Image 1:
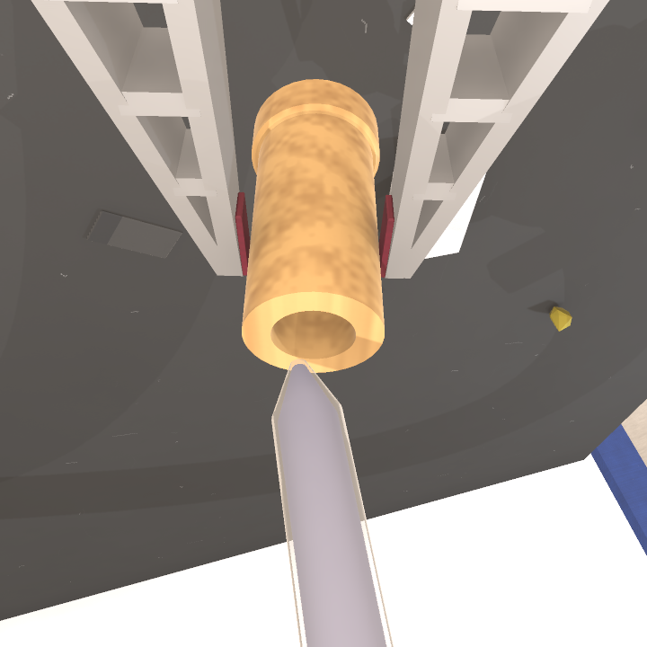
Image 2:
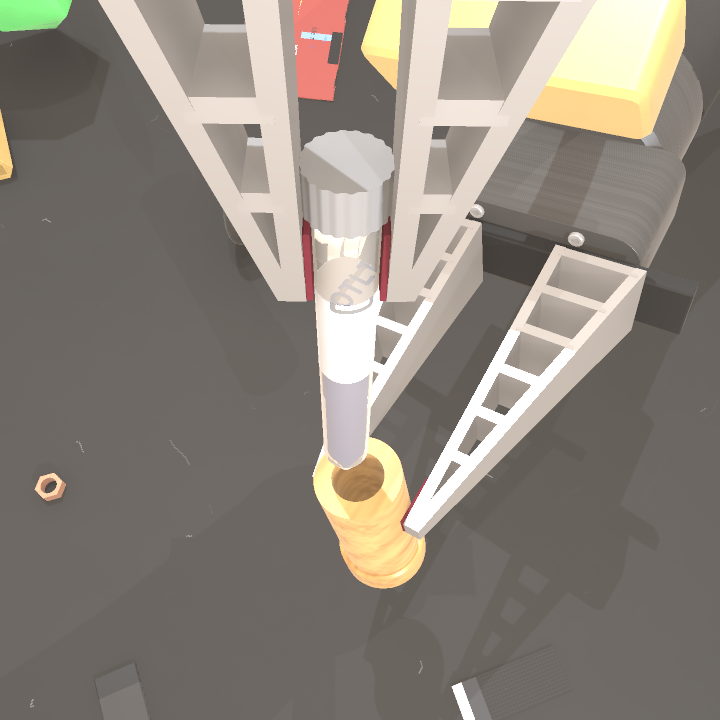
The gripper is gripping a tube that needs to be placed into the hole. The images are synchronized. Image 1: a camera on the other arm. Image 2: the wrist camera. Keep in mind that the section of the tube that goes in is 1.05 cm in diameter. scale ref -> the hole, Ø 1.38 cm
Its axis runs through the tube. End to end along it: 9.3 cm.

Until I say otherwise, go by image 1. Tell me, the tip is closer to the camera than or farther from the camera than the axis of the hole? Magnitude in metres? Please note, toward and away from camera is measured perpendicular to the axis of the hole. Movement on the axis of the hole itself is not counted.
Farther, 0.0004 m
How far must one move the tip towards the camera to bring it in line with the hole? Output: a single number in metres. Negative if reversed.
0.0004
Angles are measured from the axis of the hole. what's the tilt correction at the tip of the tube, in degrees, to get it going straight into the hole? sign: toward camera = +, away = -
+5°
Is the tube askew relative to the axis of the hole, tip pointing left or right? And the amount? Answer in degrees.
Left, 9°
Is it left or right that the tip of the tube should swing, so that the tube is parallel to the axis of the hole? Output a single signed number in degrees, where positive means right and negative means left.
9
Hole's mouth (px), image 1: x=313, y=336
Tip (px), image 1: x=298, y=363
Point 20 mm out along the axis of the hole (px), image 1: x=311, y=452
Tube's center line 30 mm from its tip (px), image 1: x=331, y=555
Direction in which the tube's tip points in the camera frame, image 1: [-0.16, -0.76, 0.63]
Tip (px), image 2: x=346, y=465
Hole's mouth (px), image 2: x=357, y=476
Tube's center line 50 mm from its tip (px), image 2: x=346, y=348
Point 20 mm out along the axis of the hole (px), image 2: x=343, y=438
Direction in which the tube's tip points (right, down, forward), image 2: [-0.02, 0.57, 0.82]
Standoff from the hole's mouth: 0.0050 m
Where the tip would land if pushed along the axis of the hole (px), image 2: x=349, y=473
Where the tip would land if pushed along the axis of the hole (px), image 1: x=299, y=337
